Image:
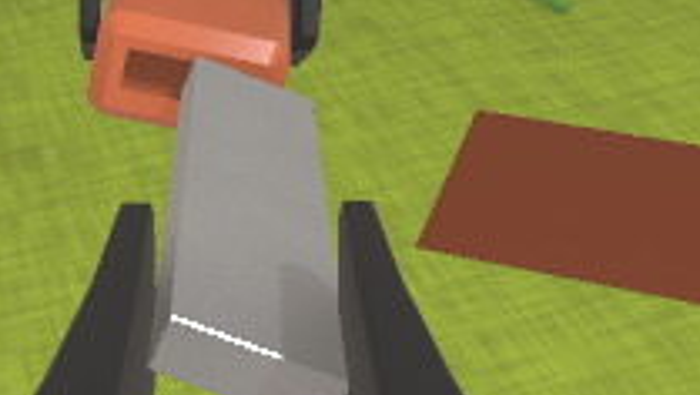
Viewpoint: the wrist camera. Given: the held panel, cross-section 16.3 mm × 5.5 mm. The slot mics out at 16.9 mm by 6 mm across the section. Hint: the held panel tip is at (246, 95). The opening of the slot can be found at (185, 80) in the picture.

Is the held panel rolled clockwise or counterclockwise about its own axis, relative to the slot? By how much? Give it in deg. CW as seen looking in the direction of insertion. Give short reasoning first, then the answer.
Across its leading end, its midline runs from (189, 72) to (303, 117)
Matched to the slot, that would run from (186, 82) to (307, 108)
So it's rolled about 10° clockwise
Answer: clockwise, 10°
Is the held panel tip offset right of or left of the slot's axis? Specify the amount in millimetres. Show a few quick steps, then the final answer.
Leading end at (246, 95), slot at (185, 80)
Gap along the axis ≈ 0.7 mm
Pushed straight in, it lands at (247, 93)
Its miss has a component of 61.9 px right
Scale that way ≈ 7.56 px/mm
Offset = 61.9 / 7.56 = 8.2 mm
Answer: right, 8.2 mm
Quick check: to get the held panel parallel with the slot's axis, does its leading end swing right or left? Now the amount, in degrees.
right, 1°
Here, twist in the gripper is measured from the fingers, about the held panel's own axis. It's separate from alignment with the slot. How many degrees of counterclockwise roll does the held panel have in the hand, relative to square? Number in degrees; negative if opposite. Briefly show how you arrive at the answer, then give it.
Across its leading end, its midline runs from (189, 72) to (303, 117)
Square in the fingers, that would run from (185, 95) to (308, 94)
So it's rolled about 23° clockwise
Answer: -23
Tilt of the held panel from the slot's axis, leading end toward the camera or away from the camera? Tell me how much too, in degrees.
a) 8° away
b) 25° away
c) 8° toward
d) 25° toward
a
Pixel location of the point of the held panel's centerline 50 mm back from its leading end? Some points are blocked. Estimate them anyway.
(248, 266)
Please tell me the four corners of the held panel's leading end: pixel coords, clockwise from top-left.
(197, 54), (312, 99), (295, 135), (181, 91)
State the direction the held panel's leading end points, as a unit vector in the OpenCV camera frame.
[0.02, -0.33, 0.94]
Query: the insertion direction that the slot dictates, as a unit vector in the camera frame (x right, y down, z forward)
[0.04, -0.46, 0.89]
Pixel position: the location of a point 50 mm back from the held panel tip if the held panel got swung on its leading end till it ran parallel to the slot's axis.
(236, 325)
